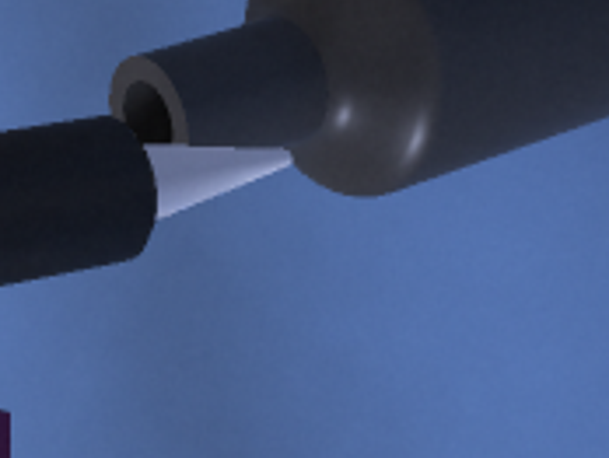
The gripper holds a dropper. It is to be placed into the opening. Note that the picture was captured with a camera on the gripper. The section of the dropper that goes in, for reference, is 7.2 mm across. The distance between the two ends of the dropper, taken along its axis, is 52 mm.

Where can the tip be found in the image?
(286, 157)

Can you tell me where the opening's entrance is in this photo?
(147, 121)

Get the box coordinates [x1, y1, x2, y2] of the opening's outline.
[123, 80, 172, 161]

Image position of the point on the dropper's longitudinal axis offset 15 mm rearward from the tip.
(138, 184)

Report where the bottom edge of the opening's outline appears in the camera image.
(159, 161)

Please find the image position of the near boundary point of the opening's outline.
(169, 113)

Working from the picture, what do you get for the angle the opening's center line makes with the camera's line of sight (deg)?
58

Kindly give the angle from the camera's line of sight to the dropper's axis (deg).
53

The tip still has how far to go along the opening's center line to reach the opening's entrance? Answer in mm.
1.5 mm

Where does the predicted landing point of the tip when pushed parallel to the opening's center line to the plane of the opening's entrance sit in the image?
(299, 153)

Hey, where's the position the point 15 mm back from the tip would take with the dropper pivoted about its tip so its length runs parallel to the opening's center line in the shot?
(143, 204)

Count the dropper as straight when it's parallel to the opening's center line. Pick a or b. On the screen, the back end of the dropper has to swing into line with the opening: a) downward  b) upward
a

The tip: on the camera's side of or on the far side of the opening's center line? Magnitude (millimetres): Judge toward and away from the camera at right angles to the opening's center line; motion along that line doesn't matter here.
21.7 mm to the camera's side
